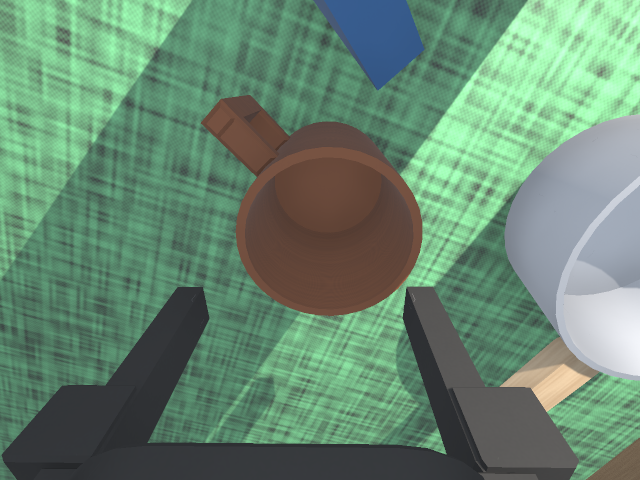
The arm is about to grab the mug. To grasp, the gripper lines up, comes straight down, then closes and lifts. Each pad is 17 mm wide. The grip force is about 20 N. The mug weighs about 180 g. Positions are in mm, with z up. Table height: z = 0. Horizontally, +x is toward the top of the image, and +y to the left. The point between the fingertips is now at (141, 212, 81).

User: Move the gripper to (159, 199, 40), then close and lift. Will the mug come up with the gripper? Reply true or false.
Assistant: true

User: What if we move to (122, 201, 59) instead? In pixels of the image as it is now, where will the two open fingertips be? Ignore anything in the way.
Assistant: (249, 305) and (412, 305)

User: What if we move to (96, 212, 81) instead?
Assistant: (221, 374) and (393, 375)

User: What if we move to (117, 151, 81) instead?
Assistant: (345, 343) and (530, 344)

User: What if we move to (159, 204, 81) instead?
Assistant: (219, 263) and (428, 262)

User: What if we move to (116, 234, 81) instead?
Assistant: (169, 342) and (350, 343)

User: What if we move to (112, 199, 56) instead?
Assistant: (254, 315) and (411, 315)

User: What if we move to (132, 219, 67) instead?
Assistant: (205, 298) and (380, 298)
